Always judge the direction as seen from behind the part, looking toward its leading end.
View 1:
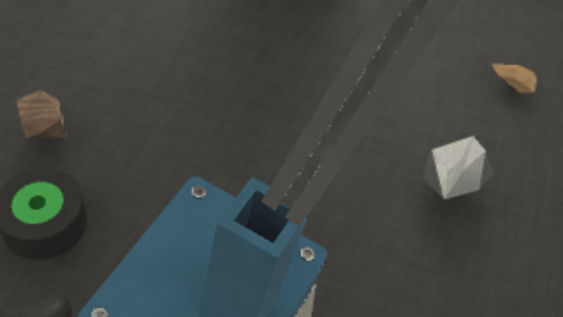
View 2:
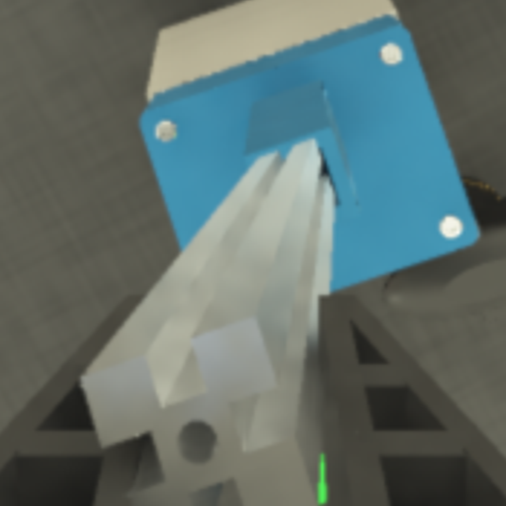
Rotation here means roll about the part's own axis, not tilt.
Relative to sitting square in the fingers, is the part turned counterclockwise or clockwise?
counterclockwise
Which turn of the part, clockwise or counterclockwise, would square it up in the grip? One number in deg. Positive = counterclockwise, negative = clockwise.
-19.3
